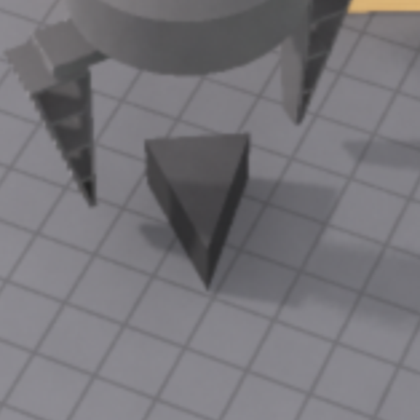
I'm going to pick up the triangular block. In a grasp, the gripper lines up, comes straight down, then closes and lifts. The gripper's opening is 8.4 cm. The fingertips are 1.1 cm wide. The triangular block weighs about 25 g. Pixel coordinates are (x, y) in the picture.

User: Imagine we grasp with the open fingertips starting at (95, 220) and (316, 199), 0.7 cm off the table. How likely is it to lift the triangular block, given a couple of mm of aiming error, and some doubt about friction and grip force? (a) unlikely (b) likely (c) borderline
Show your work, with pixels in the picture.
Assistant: Way in: clear.
The fingers overlap it by 1.9 cm from their tips.
Width at the pads: 2.8 cm
Once gripped, the pads press on it about 20° from head-on.
Weight: about 25 g
Center of mass: (200, 194), 0.3 cm horizontally from the middle of where it's gripped
The pads can hold that.
Answer: b
